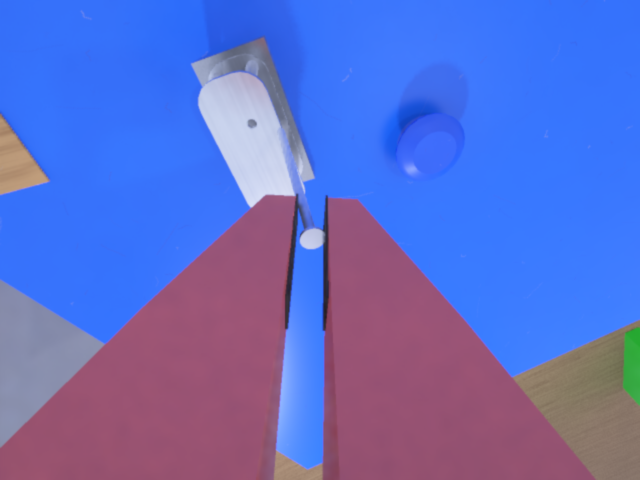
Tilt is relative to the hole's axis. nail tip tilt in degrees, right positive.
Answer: -7

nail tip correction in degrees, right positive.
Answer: 7

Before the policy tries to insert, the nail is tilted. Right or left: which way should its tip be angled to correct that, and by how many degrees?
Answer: Right, 7 degrees

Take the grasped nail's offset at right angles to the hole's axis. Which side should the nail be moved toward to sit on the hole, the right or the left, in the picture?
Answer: left

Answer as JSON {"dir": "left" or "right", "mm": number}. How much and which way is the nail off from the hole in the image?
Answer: {"dir": "right", "mm": 10.6}
